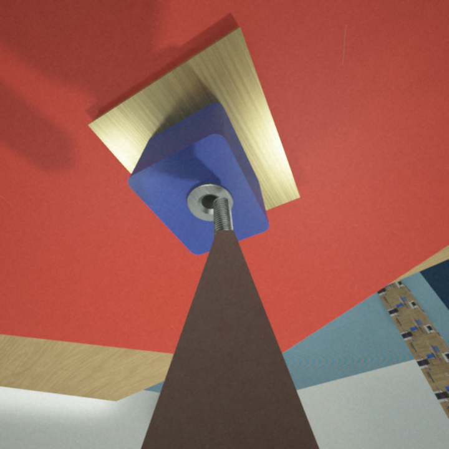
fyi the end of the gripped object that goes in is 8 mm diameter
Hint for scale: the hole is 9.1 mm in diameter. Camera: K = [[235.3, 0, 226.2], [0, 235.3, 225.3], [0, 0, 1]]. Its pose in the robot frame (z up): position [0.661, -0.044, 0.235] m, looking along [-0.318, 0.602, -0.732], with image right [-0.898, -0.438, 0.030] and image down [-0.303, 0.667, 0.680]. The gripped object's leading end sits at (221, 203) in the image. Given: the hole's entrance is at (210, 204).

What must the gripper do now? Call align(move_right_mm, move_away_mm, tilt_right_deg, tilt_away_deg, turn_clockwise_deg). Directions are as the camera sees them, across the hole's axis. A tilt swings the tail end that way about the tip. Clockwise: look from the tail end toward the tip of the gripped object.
align(-5.5, 6.8, -1, 0, 0)
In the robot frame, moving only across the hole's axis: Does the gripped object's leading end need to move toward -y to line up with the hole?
No
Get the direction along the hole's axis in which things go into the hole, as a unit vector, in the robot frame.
[0.00, 0.00, -1.00]
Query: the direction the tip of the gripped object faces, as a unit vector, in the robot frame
[0.02, 0.00, -1.00]
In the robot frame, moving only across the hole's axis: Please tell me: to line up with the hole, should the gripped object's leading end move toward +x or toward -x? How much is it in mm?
+x, 2.2 mm
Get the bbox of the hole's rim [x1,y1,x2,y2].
[201, 197, 219, 211]
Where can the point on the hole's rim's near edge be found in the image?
(210, 197)
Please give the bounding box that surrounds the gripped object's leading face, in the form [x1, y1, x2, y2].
[213, 196, 230, 209]
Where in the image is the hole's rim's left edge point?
(201, 204)
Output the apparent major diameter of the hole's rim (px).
18 px
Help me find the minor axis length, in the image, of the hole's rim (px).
14 px
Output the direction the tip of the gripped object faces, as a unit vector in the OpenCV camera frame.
[-0.05, -0.69, 0.73]
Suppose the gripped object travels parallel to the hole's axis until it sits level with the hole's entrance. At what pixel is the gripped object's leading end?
(221, 193)
